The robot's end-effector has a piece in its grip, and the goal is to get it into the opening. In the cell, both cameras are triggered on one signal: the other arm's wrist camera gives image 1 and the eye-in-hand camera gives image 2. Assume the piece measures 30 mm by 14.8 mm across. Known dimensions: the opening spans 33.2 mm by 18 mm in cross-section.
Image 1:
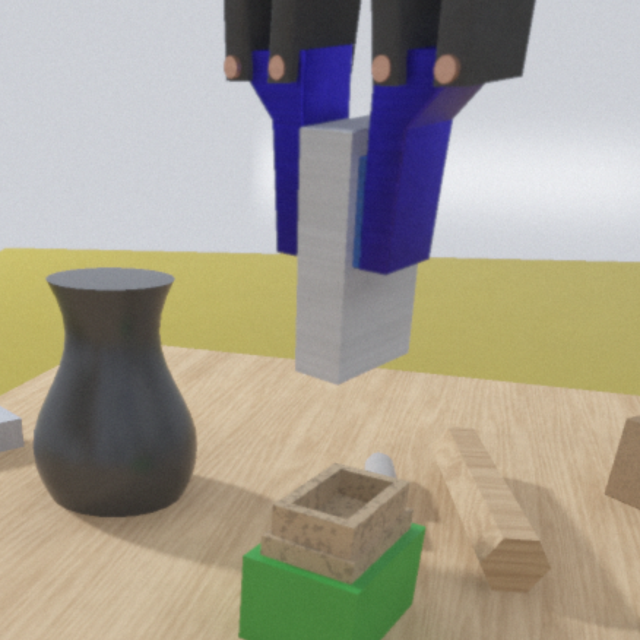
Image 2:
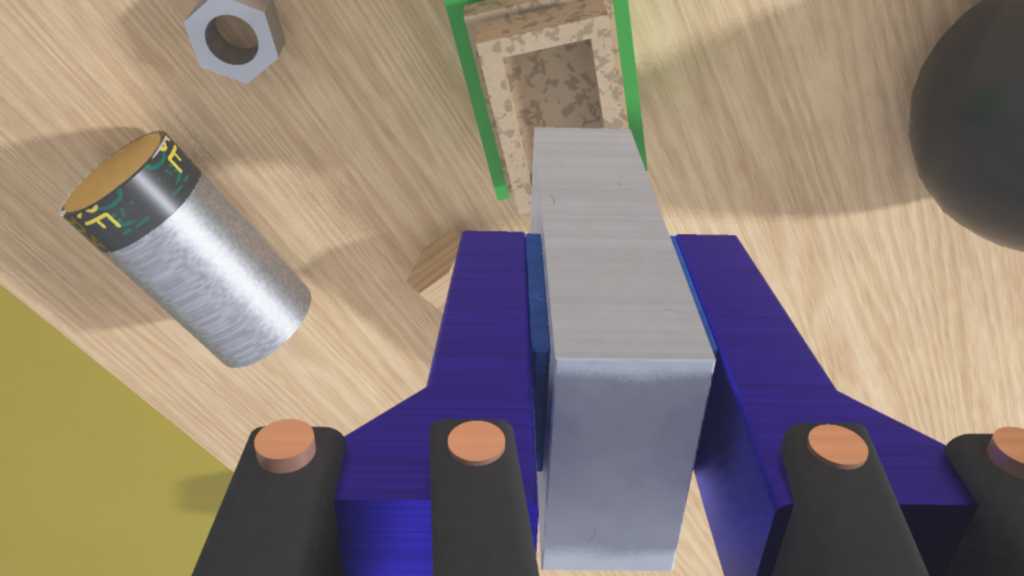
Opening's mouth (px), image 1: (343,492)
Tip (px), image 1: (352,362)
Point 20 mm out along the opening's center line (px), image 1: (351,429)
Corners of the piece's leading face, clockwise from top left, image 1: (294,371), (365,341), (408,353), (337,385)
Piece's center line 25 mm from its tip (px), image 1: (358,268)
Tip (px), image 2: (575,214)
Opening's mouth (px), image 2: (559,123)
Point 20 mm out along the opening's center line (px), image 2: (568,173)
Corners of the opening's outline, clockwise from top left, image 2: (500,58), (591,38), (612,181), (532,197)
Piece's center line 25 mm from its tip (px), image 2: (589,298)
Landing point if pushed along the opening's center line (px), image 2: (555,101)
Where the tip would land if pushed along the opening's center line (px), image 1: (336,498)
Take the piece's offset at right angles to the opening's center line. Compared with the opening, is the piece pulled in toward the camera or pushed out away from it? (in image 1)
Pulled in
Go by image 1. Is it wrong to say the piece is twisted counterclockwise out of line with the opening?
Yes
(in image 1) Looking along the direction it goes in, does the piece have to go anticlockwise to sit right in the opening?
Yes
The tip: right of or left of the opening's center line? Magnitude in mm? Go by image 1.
1.9 mm left
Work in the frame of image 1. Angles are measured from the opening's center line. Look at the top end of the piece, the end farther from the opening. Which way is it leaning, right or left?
Left
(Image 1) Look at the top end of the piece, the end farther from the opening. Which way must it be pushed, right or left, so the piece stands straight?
Right
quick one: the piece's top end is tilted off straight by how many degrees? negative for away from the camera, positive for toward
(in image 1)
+6.8°
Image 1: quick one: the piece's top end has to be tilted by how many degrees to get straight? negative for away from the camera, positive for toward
-6.8°
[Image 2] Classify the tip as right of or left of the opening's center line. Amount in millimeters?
0.1 mm left
